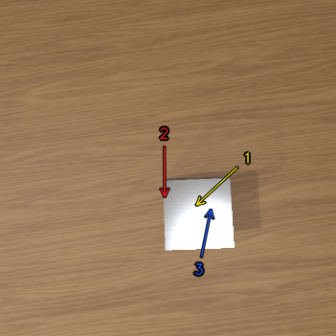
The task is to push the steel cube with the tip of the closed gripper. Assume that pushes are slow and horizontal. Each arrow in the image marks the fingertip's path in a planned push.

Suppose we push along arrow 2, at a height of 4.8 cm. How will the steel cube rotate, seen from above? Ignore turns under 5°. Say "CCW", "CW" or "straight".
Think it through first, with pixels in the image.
The push goes from [164, 146] to [164, 196].
In the image, it goes mostly down.
The center of mass is at [195, 209].
The push's line passes left of the center of mass.
Pushing down, left of the center of mass, turns it counterclockwise.
Answer: CCW
